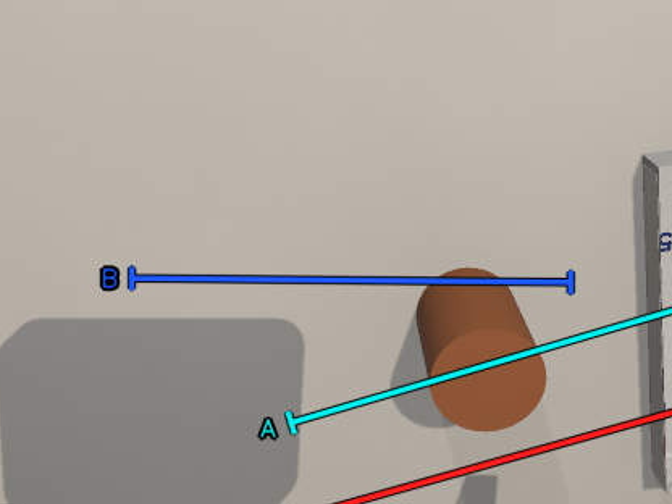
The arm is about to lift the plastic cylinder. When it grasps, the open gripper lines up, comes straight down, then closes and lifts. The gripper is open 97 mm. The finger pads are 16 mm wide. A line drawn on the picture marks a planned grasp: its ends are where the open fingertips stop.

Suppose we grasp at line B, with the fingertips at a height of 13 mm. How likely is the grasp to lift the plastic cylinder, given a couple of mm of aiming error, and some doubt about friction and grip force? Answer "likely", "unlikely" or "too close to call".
unlikely
